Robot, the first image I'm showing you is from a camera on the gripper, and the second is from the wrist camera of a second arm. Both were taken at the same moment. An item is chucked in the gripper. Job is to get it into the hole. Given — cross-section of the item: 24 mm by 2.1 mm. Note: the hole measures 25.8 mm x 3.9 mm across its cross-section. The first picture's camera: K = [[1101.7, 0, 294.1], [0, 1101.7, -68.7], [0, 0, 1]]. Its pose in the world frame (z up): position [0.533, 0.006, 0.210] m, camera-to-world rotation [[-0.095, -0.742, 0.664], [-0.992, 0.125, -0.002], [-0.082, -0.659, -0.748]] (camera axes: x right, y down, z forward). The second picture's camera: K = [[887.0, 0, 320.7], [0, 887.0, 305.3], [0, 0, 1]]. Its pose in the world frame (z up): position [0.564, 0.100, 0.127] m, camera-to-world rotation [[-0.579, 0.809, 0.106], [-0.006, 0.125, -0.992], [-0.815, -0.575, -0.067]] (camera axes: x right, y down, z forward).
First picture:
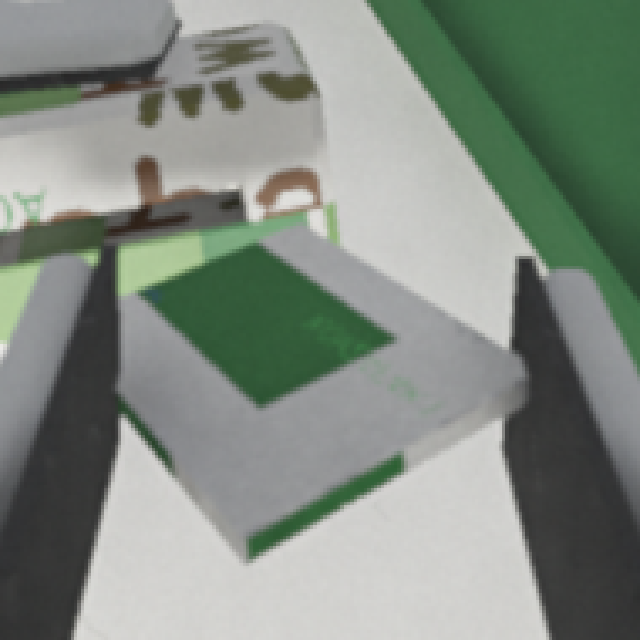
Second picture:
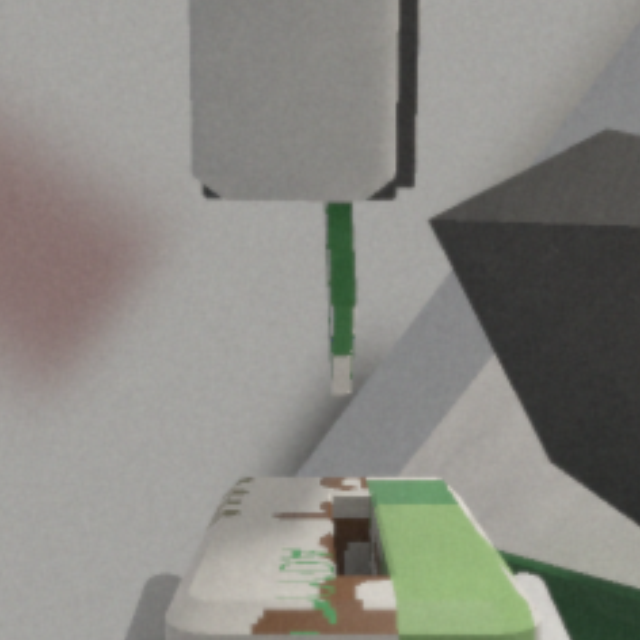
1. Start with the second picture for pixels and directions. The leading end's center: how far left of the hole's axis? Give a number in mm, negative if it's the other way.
1.2
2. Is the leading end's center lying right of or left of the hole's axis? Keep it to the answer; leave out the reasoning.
left
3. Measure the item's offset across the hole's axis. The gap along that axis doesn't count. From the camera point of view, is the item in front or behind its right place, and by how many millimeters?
Behind, 6.4 mm
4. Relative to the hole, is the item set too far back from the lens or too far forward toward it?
Too far back from the lens, 6.4 mm.
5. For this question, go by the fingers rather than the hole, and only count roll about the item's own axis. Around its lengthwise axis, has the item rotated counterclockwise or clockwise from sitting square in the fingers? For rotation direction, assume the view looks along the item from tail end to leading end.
counterclockwise
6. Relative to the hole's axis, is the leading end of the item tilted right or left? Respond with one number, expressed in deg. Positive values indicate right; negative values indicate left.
2
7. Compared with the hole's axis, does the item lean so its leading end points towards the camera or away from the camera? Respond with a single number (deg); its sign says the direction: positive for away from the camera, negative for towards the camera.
-23
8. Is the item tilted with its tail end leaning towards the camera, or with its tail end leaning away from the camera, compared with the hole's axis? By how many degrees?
away, 23°
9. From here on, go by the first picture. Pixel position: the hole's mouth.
[119, 229]
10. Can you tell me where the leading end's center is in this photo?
[188, 279]
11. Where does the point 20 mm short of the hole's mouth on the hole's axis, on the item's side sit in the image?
[116, 341]
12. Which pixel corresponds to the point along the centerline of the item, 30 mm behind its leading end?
[387, 445]
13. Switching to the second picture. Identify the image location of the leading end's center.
[342, 356]
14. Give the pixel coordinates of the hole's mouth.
[356, 526]
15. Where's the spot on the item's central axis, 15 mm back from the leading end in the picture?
[336, 212]
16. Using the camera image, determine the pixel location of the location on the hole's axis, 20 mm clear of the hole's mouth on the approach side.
[356, 291]
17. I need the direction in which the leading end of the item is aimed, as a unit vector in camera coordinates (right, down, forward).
[0.03, 0.92, -0.39]
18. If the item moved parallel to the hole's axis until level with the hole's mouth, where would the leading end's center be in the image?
[342, 508]
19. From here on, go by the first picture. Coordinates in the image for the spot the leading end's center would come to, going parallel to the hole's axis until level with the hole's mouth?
[181, 208]
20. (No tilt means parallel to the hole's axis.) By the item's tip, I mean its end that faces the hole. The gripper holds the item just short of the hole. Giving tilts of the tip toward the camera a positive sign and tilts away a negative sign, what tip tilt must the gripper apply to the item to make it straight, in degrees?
+5°
